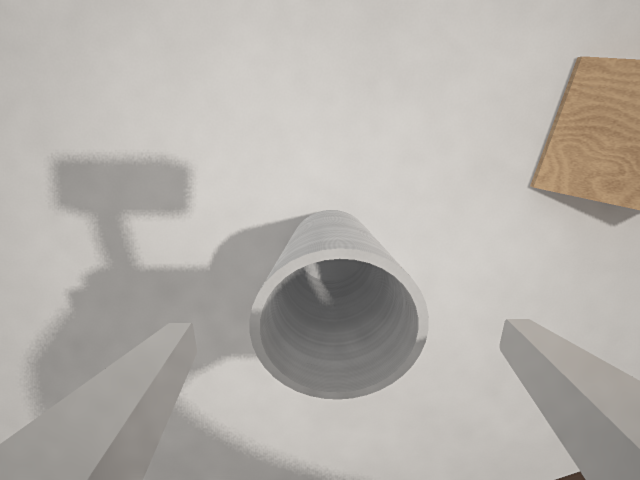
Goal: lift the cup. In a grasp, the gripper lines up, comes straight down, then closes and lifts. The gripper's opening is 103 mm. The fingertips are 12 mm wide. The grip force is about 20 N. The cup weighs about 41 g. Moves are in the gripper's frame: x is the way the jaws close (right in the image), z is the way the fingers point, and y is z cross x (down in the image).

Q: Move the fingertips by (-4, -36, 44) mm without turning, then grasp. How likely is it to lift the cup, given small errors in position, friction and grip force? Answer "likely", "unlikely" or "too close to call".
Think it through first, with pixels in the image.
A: Open fingertips: (208, 198) and (455, 196)
Their height above the table: 33 mm
Way in: clear.
The fingers overlap it by 41 mm from their tips.
They meet a corner or a slope.
That's too steep for friction to hold.
Answer: unlikely

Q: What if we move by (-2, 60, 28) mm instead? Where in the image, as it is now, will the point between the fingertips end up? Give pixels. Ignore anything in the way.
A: (337, 404)

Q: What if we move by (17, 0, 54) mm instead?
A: (375, 265)
